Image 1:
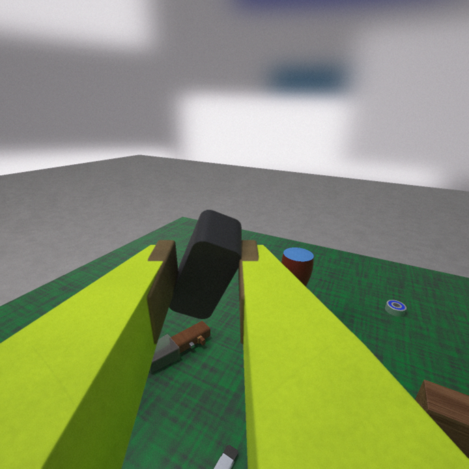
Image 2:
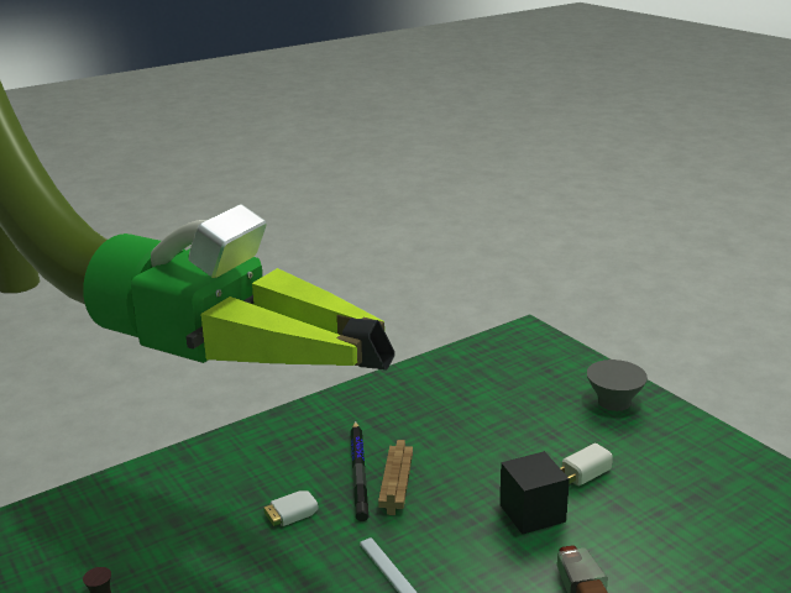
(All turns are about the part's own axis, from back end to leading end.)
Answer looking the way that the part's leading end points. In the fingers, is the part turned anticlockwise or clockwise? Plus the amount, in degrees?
23 degrees clockwise
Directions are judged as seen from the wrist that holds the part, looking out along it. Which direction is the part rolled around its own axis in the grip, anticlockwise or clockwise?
clockwise
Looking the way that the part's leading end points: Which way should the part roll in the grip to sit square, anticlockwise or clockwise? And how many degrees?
23 degrees anticlockwise
